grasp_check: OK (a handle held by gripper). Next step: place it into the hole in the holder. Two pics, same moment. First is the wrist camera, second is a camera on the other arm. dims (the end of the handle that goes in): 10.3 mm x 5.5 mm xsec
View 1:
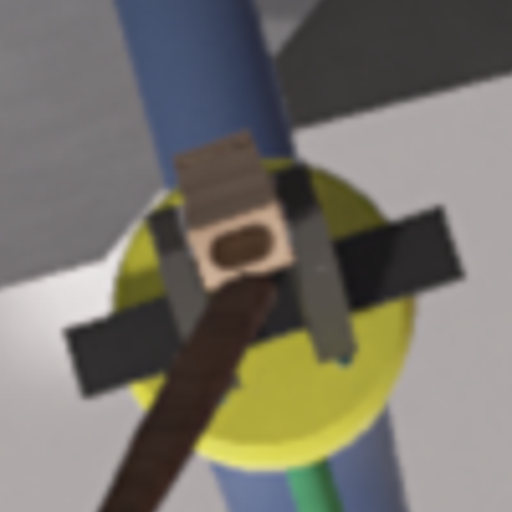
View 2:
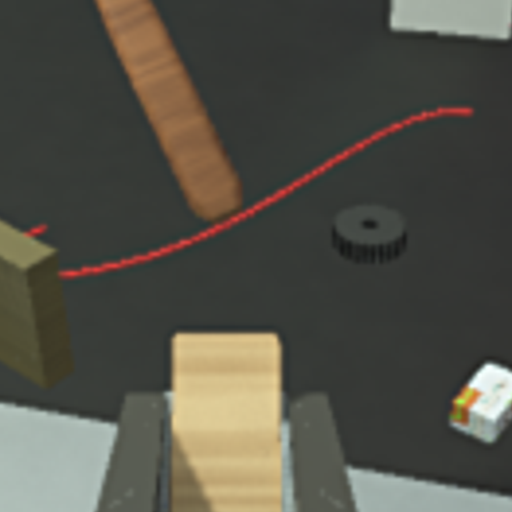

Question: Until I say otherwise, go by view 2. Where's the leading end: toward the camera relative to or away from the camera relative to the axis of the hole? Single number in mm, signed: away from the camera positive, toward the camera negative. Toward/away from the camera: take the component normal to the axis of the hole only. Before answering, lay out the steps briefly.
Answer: View 2: leading end at [226, 216], hole at [226, 348]
View 1: leading end at [252, 280], hole at [242, 247]
Let g be the gap along the axis, d the offset away from view 2's camera, and s the offset to the right in view 2
s ≈ 0.0 mm
In view 2 it looks 24.0 mm out along the axis: 0.93 g - 0.36 d = 24.0
In view 1 it looks 5.8 mm out along the axis: 0.38 g - 0.92 d = 5.8
Solving: g = 27.8 mm, d = 5.2 mm
Answer: 5.2
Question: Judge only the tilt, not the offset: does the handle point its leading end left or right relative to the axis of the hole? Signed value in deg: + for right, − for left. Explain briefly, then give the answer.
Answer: Leading end at [226, 216]
30 mm back along its center line: [163, 85]
If it were straight, that would be at [225, 75]
The difference has a component of 62.3 px left
At about 5.3 px/mm, that's 62.3 / 5.3 = 11.8 mm
Its back end leans asin(11.8 / 30) = 23° that way, so its leading end points right
Answer: 23
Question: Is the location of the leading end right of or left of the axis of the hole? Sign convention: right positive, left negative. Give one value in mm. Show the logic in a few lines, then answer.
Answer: Leading end at [226, 216], hole at [226, 348]
Gap along the axis ≈ 27.7 mm
Pushed straight in, it lands at [226, 359]
Its miss has a component of 0.2 px right
Scale that way ≈ 5.91 px/mm
Offset = 0.2 / 5.91 = 0.0 mm
Answer: 0.0
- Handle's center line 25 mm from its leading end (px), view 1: [209, 359]
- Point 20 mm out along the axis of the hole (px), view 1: [255, 289]
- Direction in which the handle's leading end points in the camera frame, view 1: [0.36, -0.60, 0.71]
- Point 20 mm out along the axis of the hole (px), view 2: [225, 241]
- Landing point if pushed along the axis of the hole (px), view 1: [234, 222]
